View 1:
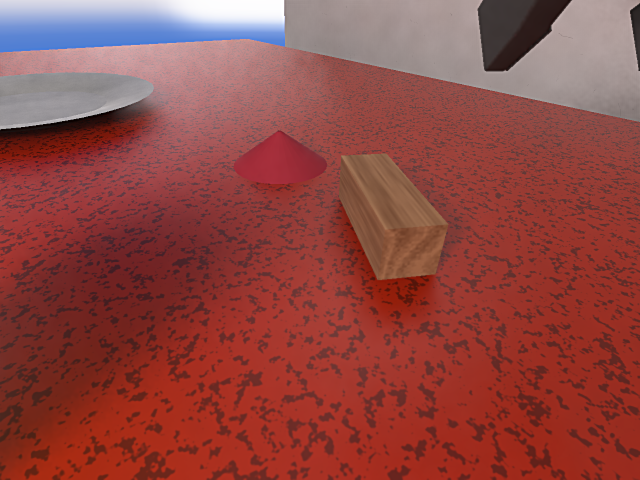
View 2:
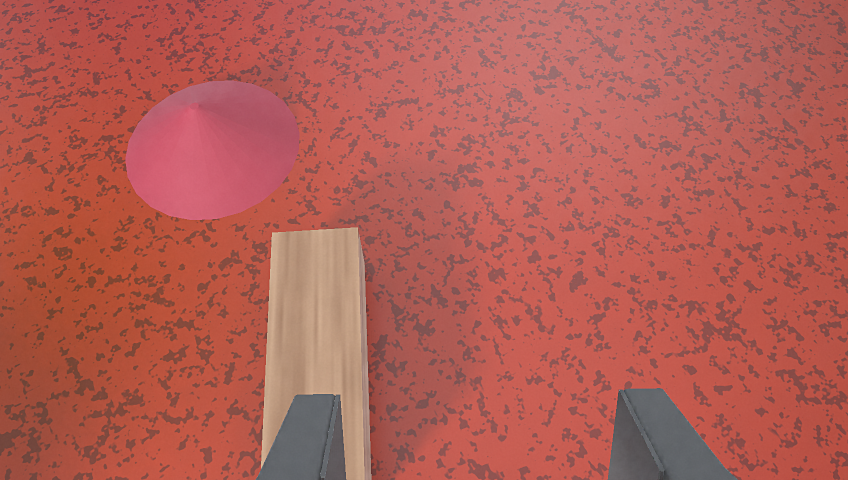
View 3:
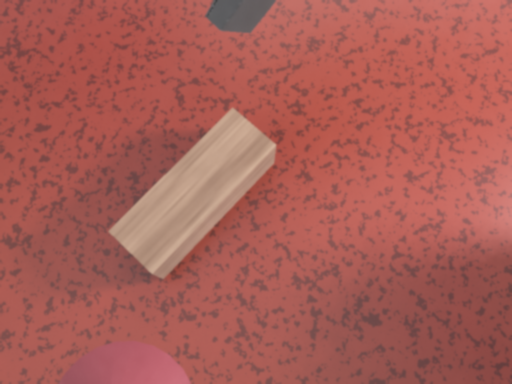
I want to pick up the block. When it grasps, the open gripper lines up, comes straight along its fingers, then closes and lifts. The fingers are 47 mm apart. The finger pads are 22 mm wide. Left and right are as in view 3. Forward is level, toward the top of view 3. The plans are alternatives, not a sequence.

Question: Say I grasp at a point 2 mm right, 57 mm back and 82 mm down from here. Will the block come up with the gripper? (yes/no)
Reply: yes

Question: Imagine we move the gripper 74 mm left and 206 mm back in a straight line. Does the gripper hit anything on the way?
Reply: No

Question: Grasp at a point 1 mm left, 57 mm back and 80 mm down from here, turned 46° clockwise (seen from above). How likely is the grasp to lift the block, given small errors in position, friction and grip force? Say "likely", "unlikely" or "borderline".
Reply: unlikely

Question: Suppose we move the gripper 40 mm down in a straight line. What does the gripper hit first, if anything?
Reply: Nothing

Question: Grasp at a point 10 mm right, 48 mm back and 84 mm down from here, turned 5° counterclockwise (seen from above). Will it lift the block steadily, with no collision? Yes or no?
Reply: Yes

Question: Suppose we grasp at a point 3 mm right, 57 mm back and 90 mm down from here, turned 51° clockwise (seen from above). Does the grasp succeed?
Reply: No.

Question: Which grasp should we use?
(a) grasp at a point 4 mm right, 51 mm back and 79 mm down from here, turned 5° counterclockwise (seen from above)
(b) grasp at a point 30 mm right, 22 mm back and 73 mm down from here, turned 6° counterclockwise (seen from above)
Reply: (a)

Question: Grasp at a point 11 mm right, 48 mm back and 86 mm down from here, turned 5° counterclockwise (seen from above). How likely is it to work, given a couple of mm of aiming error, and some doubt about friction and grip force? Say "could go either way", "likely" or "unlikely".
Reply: likely

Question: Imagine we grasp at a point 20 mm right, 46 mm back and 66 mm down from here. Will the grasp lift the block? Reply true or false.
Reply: true

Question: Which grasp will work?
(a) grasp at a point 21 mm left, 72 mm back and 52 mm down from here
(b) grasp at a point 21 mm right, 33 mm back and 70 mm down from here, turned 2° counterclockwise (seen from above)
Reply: (b)
